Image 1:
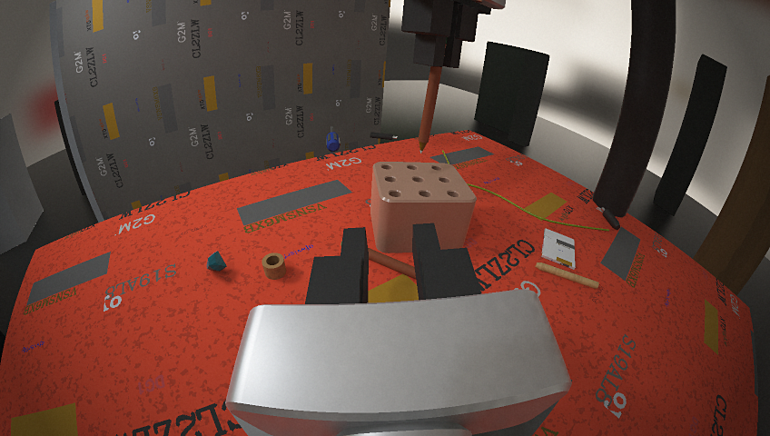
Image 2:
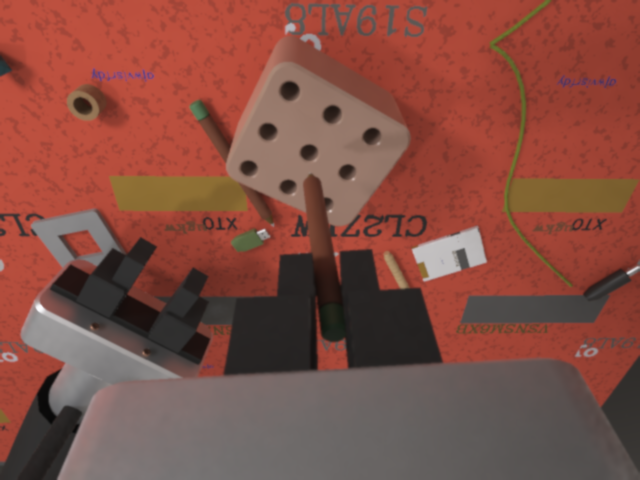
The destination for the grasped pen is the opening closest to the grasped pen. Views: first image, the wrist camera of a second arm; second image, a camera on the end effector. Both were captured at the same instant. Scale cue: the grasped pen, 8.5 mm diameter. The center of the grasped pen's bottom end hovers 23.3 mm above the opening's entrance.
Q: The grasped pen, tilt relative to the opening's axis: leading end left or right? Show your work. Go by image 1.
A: Leading end at (420, 153)
50 mm back along its center line: (431, 93)
If it were straight, that would be at (428, 93)
The difference has a component of 3.0 px right
At about 1.33 px/mm, that's 3.0 / 1.33 = 2.3 mm
Its tail end leans asin(2.3 / 50) = 3° that way, so its leading end points left
Answer: Left
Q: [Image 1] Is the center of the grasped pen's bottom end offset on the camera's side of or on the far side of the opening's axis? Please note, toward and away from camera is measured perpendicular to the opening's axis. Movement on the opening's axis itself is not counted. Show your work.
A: Image 1: leading end at (420, 153), opening at (418, 179)
Image 2: leading end at (310, 173), opening at (309, 153)
Let g be the gap along the axis, d the offset away from image 1's camera, and s the offset to the right in image 1
s ≈ -0.8 mm
In image 1 it looks 21.3 mm out along the axis: 0.89 g + 0.45 d = 21.3
In image 2 it looks 9.1 mm out along the axis: 0.45 g - 0.61 d + 0.65 s = 9.1
Solving: g = 23.2 mm, d = 1.4 mm
Answer: Far side
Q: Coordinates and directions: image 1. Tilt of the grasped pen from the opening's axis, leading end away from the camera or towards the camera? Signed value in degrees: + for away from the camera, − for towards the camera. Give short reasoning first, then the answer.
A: If it were straight, the grasped pen would be seen about 69° from end-on
It's seen about 71° from end-on
Its tail end leans 71 - 69 = 2° away from the camera, so its leading end points towards the camera
Answer: -2
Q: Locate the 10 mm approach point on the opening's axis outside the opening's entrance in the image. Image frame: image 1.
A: (419, 168)
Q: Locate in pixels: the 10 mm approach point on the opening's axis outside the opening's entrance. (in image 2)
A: (309, 162)
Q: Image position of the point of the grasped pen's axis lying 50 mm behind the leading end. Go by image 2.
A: (320, 235)
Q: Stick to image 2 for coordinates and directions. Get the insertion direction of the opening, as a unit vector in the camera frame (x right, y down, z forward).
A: [-0.03, -0.61, 0.79]
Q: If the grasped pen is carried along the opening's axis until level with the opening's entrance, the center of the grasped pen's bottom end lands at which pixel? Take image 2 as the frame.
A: (310, 151)
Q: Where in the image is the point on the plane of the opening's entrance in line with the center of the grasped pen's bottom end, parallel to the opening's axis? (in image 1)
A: (417, 178)
